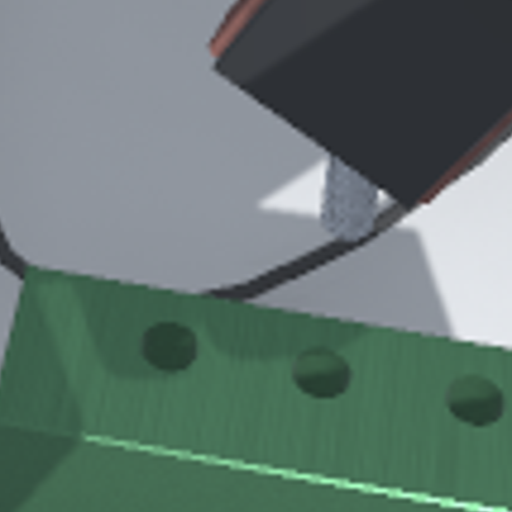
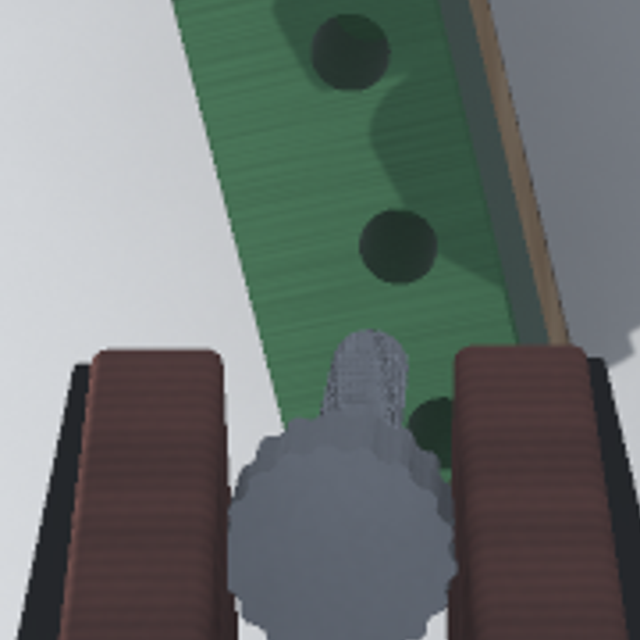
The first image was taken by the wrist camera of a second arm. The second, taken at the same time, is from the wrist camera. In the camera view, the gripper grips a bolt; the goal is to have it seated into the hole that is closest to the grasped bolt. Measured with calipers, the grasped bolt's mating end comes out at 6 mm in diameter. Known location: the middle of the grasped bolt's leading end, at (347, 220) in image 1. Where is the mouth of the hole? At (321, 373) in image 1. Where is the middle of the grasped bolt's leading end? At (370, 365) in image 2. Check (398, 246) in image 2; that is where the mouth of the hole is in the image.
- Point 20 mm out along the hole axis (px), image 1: (339, 267)
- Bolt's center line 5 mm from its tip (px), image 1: (351, 189)
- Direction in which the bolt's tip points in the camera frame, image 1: [-0.02, 0.80, 0.60]
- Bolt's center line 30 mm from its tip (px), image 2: (342, 530)
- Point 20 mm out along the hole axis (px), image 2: (379, 327)
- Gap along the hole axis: 28.3 mm
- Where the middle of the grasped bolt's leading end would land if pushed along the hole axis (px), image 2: (397, 245)
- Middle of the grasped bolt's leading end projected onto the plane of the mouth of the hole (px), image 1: (320, 373)

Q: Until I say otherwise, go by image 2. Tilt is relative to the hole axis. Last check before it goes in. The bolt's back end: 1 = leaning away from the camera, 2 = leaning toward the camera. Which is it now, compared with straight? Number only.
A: 2

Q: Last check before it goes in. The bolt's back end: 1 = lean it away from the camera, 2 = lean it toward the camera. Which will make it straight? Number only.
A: 1

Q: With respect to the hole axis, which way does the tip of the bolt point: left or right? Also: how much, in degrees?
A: Left, 1.2°
